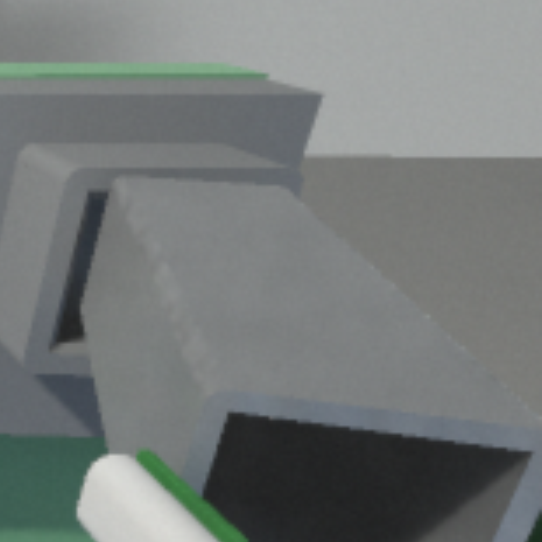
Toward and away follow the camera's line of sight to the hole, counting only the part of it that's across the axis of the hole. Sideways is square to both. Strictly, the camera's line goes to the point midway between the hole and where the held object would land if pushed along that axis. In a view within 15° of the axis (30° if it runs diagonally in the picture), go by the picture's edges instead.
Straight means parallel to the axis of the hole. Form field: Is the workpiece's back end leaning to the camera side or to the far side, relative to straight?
The back end leans 17.8° to the camera side.
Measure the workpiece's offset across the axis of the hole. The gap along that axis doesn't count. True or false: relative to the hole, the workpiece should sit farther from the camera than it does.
True
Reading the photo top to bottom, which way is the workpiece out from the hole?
Toward the top
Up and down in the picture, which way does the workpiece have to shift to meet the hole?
Down
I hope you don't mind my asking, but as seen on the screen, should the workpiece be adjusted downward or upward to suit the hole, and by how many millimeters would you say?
Downward, 6 mm
